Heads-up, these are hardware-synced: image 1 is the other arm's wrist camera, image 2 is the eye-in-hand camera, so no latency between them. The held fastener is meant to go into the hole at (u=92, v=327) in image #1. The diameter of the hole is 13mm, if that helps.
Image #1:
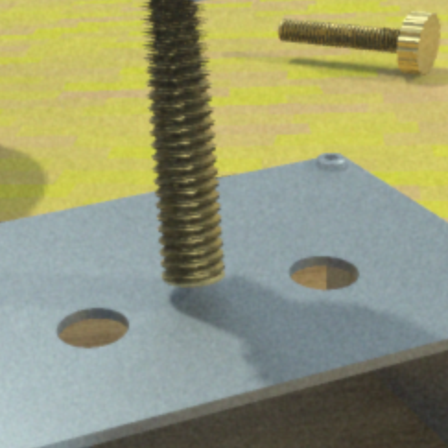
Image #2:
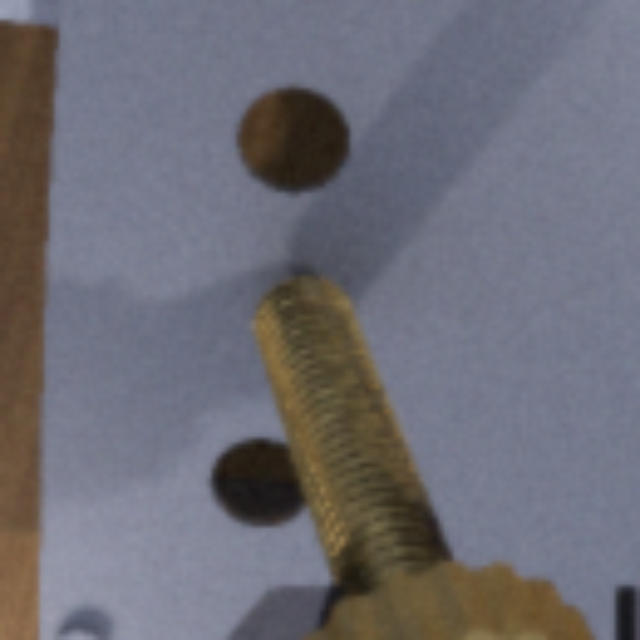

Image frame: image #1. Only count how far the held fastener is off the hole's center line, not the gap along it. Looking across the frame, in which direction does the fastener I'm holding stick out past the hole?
To the right.
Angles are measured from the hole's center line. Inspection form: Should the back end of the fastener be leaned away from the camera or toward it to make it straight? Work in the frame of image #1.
The back end should be leaned 12.4° toward the camera.
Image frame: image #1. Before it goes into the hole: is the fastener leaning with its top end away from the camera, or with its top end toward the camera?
away
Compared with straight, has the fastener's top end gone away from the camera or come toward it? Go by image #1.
Away
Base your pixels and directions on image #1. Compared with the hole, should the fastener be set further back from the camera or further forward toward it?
Further forward
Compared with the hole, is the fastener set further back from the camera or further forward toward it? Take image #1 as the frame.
Further back
